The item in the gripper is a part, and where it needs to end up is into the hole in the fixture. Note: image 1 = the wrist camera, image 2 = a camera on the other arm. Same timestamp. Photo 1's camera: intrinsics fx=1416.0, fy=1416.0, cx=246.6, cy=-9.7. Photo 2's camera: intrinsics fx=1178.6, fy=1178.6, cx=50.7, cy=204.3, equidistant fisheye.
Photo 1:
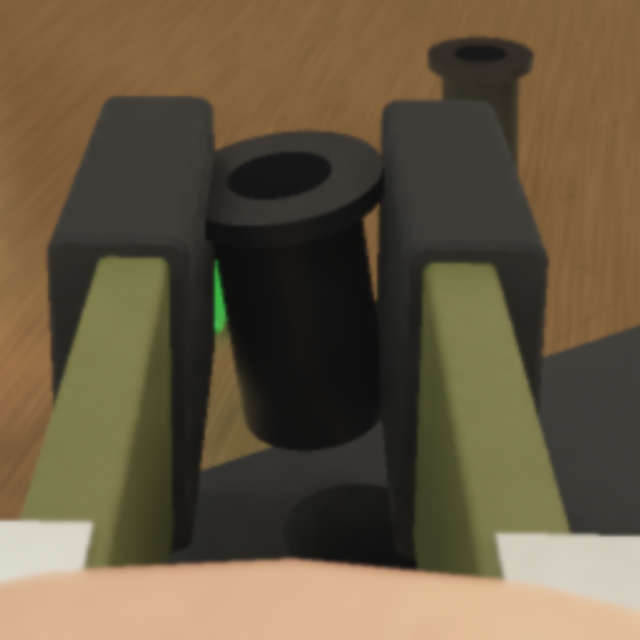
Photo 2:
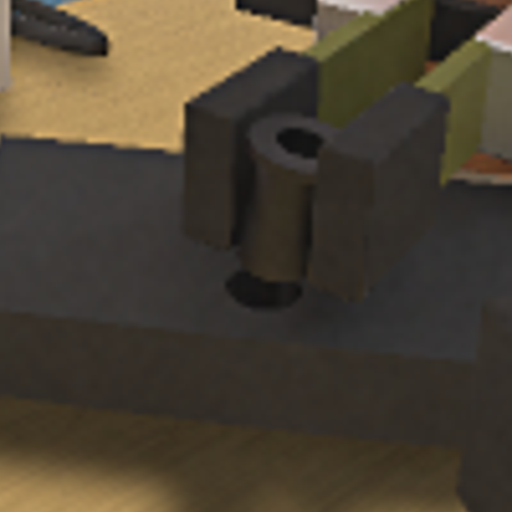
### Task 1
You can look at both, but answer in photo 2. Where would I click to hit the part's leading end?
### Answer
[274, 258]
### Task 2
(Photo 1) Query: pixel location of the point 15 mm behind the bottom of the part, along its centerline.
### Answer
[292, 257]
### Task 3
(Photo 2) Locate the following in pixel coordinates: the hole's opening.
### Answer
[263, 287]
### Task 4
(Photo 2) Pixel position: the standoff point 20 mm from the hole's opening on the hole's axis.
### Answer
[274, 190]
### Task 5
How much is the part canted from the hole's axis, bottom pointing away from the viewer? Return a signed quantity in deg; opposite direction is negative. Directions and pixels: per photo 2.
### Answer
+1.3
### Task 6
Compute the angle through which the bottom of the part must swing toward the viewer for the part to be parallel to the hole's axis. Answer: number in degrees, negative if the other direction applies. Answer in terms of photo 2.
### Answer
+1.3
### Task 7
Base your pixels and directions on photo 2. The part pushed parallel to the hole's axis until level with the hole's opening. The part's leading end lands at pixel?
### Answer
[268, 306]
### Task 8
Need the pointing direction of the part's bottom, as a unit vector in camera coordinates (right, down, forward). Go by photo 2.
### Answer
[-0.10, 0.82, 0.56]
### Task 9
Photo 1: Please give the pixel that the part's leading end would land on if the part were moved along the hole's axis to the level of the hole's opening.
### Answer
[318, 501]
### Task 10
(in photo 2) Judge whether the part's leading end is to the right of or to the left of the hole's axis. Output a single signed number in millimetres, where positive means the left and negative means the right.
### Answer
-1.2
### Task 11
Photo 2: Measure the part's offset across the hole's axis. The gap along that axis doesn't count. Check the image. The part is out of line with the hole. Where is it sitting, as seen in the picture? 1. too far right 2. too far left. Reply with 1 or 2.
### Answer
1
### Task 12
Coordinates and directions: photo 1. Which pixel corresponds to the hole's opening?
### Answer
[359, 530]
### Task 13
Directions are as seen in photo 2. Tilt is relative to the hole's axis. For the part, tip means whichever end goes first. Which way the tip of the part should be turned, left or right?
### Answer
It should be turned to the right.
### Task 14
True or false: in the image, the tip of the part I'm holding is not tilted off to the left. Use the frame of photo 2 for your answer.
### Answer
False
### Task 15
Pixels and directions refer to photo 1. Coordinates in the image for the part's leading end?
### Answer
[315, 405]
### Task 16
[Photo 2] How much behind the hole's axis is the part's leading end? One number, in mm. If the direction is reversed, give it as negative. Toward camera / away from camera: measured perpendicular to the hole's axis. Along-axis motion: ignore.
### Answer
-5.4
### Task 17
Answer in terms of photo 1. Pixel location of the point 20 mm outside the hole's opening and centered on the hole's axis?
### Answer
[355, 329]
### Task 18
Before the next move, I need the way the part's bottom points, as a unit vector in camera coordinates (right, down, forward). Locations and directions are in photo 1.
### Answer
[0.15, 0.94, 0.30]
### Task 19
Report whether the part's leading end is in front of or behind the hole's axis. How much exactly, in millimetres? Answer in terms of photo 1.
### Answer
4.2 mm behind
